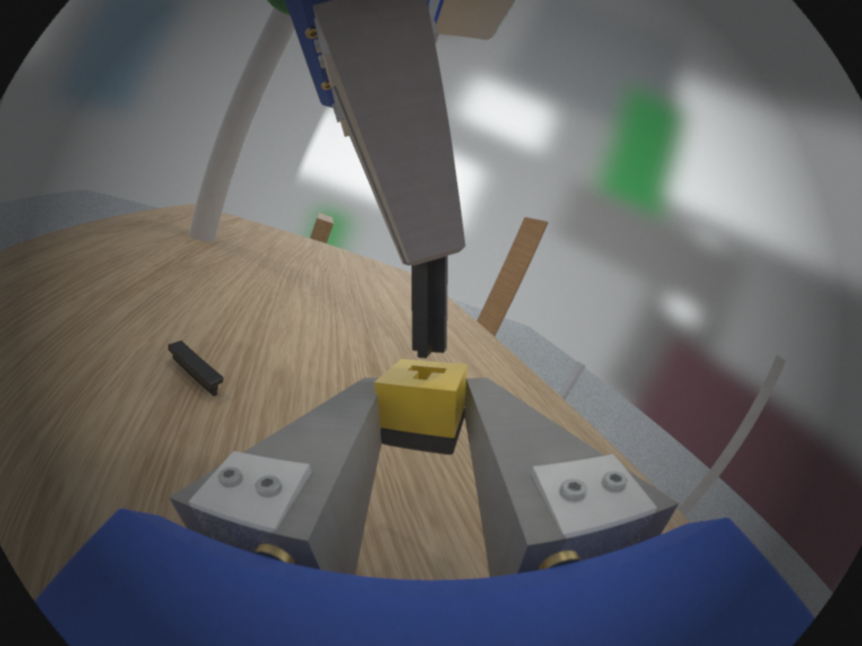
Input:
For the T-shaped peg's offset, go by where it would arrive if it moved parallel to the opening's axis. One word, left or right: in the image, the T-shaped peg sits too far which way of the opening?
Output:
right

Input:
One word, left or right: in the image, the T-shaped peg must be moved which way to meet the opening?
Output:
left
